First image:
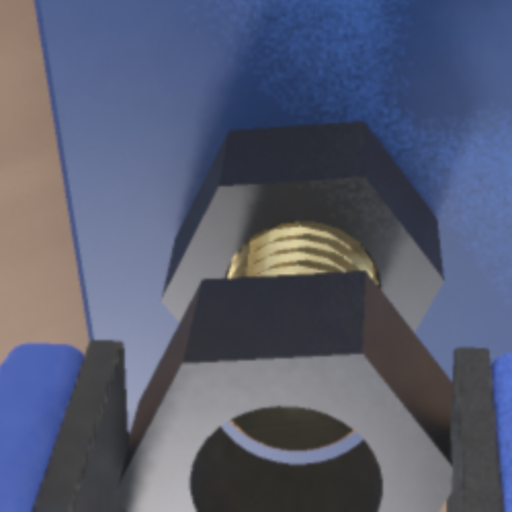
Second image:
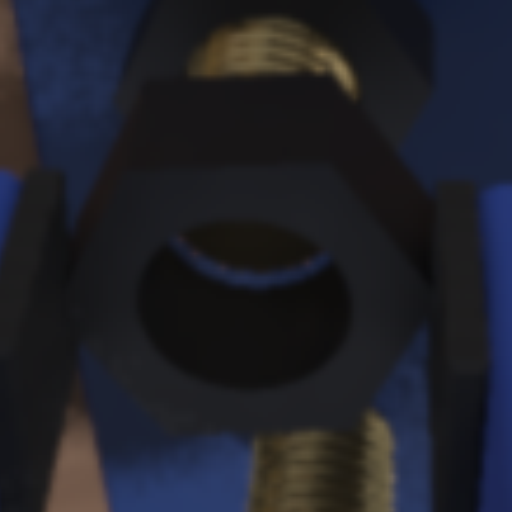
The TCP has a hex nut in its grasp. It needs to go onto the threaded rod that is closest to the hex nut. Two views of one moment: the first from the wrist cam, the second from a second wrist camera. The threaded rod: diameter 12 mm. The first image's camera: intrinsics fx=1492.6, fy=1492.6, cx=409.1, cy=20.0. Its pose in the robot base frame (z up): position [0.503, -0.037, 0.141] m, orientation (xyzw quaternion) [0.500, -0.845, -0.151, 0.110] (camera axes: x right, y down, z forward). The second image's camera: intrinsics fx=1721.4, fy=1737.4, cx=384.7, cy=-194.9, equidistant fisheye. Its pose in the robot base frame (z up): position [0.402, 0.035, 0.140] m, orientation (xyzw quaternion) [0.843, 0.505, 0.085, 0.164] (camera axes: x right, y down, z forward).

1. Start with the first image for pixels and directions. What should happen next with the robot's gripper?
It's lined up and straight, so push it straight on.
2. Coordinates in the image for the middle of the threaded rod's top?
[297, 386]
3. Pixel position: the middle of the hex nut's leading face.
[296, 391]
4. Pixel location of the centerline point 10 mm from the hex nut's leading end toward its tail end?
[286, 484]
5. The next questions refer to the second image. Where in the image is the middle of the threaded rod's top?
[254, 202]
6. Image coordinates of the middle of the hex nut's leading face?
[254, 206]
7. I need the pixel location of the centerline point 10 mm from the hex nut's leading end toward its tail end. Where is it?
[244, 306]
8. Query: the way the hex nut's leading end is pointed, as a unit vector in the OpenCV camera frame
[-0.01, -0.36, 0.93]
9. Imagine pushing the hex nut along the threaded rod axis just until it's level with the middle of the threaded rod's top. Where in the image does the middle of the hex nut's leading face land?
[255, 202]
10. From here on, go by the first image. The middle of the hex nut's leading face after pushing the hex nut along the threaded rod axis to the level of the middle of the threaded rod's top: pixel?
[296, 387]
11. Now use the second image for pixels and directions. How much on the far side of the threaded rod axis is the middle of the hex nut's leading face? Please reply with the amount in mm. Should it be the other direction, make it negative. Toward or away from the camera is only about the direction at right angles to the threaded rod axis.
0
